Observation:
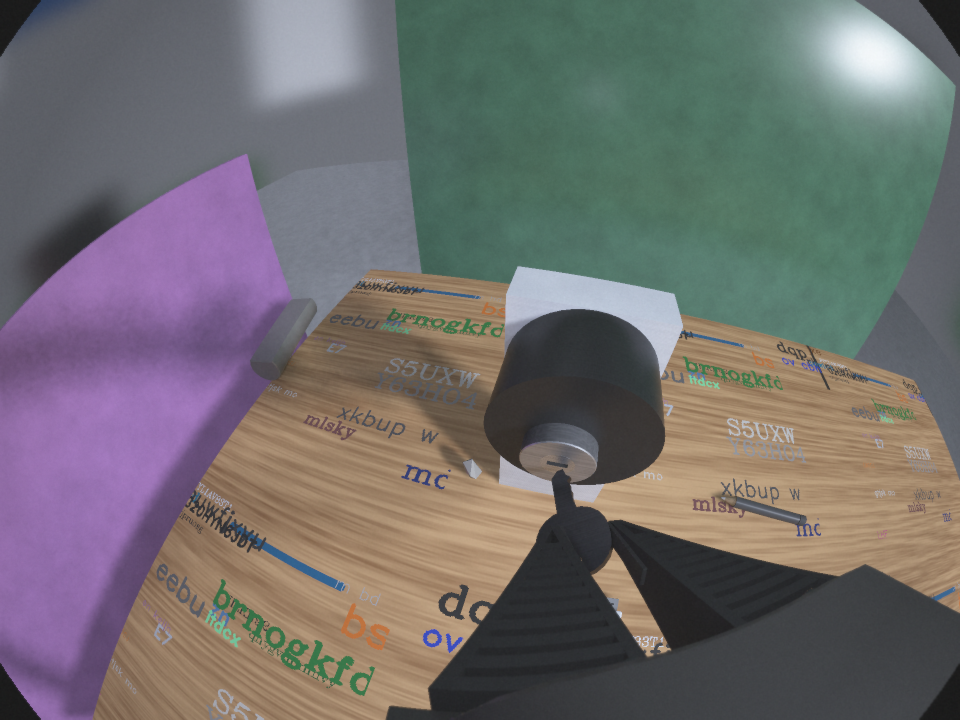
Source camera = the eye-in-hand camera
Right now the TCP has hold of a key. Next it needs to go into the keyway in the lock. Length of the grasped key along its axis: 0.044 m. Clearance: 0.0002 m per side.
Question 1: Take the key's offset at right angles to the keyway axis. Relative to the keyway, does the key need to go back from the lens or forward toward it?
Forward toward the lens, 2.0 mm.

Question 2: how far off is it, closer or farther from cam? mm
farther, 2.0 mm

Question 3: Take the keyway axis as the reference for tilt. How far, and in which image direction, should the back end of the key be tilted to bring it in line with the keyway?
17° to the left

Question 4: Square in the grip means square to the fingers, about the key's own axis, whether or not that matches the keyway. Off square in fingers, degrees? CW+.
-28°

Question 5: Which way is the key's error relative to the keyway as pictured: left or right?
Right

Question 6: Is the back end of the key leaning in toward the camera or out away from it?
toward

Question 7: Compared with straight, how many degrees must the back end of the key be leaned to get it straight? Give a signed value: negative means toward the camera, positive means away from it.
+9°

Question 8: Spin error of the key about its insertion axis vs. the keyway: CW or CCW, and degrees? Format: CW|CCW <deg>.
CCW 28
